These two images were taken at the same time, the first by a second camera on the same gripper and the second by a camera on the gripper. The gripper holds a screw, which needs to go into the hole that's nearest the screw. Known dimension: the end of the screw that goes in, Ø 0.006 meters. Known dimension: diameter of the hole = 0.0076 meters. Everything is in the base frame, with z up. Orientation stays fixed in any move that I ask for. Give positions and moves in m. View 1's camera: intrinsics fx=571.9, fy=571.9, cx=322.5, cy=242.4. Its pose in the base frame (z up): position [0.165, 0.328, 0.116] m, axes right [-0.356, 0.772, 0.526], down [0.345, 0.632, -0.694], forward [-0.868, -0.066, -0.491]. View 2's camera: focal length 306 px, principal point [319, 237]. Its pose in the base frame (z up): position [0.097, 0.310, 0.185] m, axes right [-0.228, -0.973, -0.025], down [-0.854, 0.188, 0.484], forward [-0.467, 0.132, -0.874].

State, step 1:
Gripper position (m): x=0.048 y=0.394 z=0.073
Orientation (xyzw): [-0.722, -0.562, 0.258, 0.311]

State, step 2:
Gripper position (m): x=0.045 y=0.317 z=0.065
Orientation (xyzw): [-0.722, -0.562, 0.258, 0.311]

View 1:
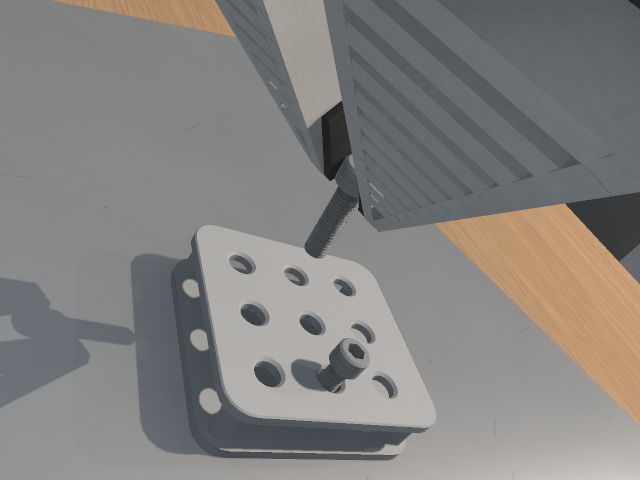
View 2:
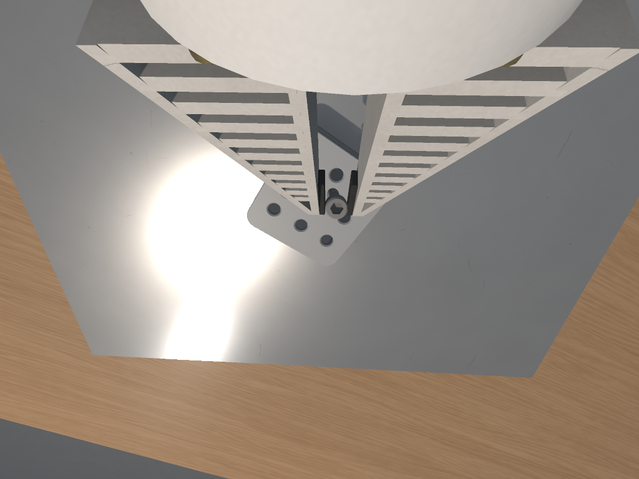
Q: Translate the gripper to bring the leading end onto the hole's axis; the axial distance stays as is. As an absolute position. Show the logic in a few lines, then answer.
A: Now at x=0.045 y=0.317 z=0.065
Move by x=0.000 y=-0.003 z=0.000
x: 0.045 + 0.000 = 0.045
y: 0.317 - 0.003 = 0.314
z: 0.065 + 0.000 = 0.065
Final answer: x=0.045 y=0.314 z=0.065

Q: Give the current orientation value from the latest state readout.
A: [-0.722, -0.562, 0.258, 0.311]

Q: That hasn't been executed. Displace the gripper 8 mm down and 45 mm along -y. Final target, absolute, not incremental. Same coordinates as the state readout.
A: x=0.045 y=0.272 z=0.057

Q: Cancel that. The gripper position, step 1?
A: x=0.048 y=0.394 z=0.073
